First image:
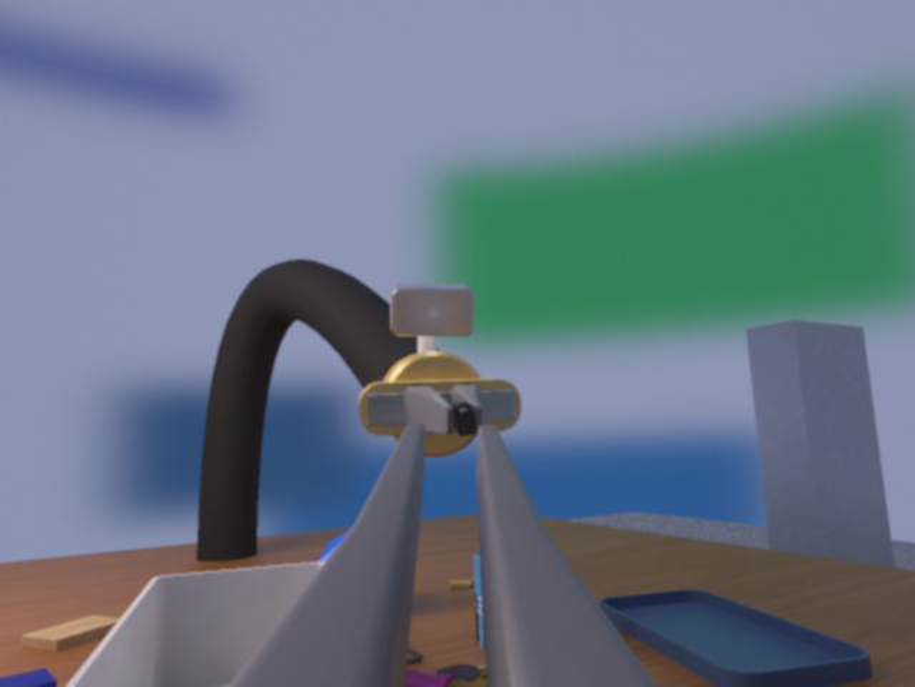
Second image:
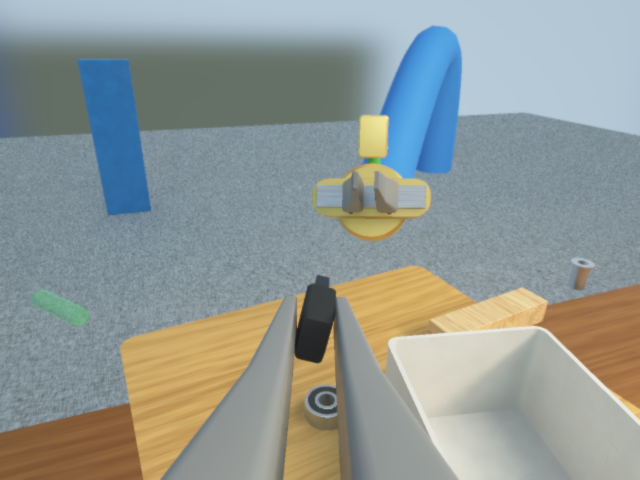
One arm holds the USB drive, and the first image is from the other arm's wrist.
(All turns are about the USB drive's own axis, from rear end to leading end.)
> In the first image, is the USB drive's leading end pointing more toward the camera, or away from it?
toward
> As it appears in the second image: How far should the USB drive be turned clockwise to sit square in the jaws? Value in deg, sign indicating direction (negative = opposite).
-12
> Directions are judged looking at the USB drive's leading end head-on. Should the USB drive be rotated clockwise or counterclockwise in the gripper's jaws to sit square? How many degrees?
clockwise, 12°
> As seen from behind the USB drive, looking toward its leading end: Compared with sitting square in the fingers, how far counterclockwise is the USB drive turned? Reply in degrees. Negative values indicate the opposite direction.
-12
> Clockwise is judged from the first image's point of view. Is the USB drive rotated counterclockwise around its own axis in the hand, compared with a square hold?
yes
